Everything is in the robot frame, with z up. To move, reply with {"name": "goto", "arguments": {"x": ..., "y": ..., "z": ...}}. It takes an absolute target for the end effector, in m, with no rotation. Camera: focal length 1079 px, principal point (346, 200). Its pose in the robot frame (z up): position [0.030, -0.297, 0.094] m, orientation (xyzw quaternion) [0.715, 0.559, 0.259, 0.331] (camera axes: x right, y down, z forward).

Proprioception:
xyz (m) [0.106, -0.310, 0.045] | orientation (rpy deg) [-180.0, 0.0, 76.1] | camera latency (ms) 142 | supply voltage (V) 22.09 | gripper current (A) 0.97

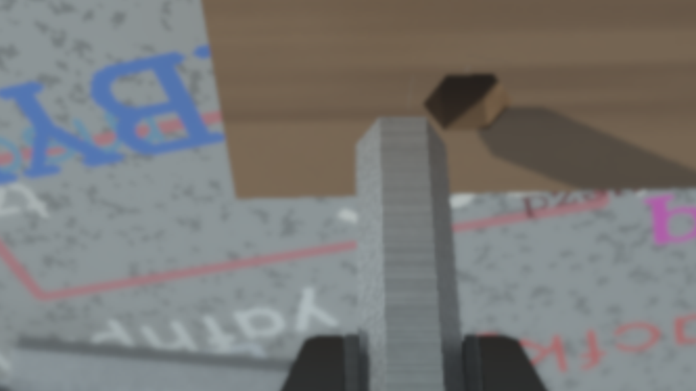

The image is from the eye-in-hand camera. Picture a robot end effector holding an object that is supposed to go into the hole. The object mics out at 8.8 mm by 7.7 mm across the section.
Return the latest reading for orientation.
[-180.0, 0.0, 76.1]
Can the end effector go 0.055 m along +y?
{"name": "goto", "arguments": {"x": 0.106, "y": -0.255, "z": 0.045}}
